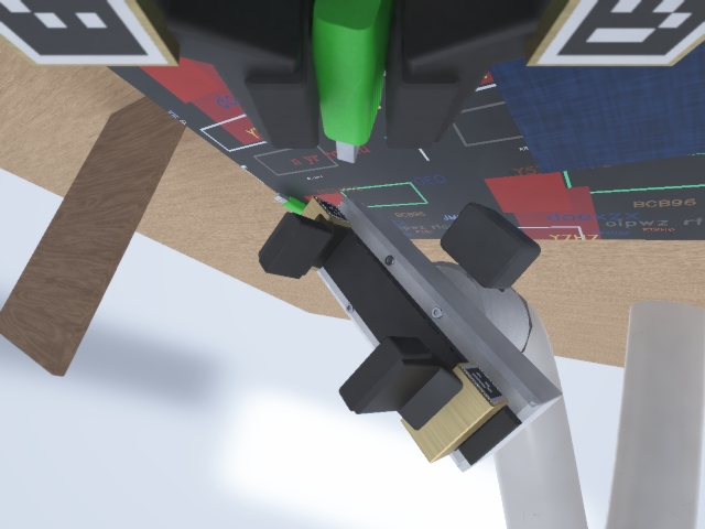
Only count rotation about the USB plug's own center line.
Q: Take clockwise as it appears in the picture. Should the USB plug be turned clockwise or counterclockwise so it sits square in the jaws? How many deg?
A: 16.5° counterclockwise
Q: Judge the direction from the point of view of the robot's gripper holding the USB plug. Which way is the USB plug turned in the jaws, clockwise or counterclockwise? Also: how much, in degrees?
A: 16.5° clockwise
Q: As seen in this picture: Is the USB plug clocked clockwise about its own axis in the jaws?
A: yes
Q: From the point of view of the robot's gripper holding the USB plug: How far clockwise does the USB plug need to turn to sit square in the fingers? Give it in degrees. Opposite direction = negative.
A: -16.5
